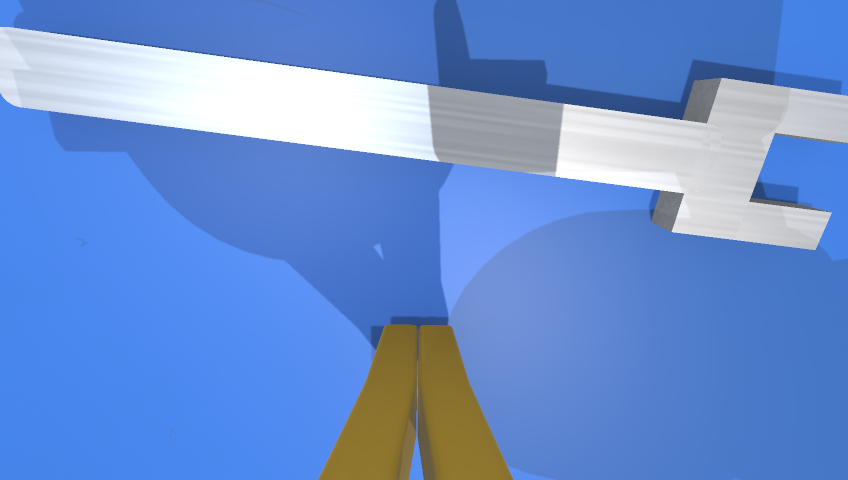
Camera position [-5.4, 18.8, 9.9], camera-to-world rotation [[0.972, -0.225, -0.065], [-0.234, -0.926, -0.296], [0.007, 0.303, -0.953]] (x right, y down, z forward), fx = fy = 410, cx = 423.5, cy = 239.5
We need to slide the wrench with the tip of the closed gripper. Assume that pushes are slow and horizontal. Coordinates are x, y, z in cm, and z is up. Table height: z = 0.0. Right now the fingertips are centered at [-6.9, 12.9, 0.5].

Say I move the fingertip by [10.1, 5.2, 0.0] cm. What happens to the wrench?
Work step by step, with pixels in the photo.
The push goes from [417, 351] to [824, 45].
In the photo, it goes mostly right.
The center of mass is at [477, 129].
The push's line passes below the center of mass.
Pushing right, below the center of mass, turns it counterclockwise.
Answer: It slides, and turns counterclockwise by about 25° (seen from above).

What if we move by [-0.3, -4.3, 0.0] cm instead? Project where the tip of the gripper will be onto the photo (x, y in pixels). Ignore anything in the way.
[444, 476]

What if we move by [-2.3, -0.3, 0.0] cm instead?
[338, 379]
